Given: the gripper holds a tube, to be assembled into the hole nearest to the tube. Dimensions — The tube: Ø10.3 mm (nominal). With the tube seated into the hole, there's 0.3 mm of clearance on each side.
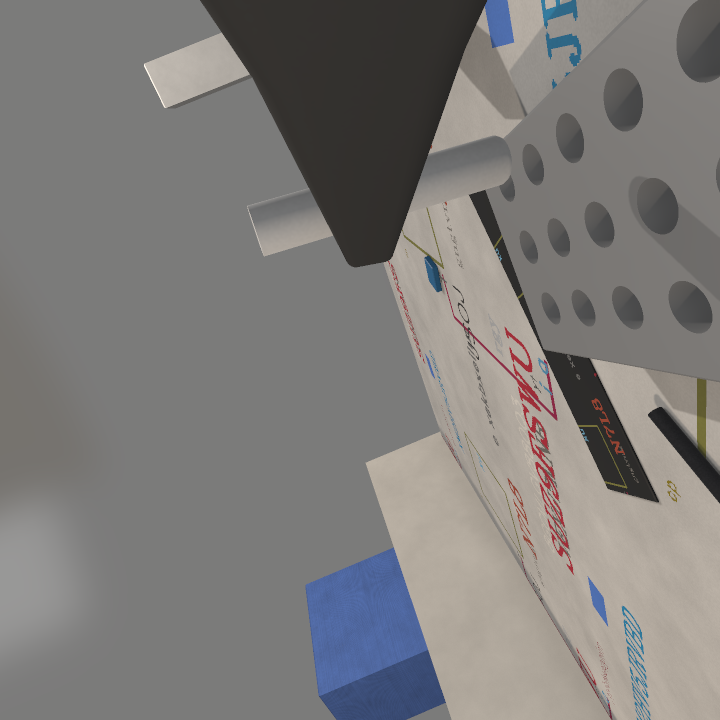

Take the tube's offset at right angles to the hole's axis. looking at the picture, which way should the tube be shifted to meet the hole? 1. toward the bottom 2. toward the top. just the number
1
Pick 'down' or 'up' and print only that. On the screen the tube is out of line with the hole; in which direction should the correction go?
down
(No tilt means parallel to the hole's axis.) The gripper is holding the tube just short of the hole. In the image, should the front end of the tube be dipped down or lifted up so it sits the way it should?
up
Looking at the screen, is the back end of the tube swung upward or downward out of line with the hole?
upward
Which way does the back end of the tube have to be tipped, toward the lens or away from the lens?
Away from the lens
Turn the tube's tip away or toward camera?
toward
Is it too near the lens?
Yes
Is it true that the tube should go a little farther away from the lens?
Yes
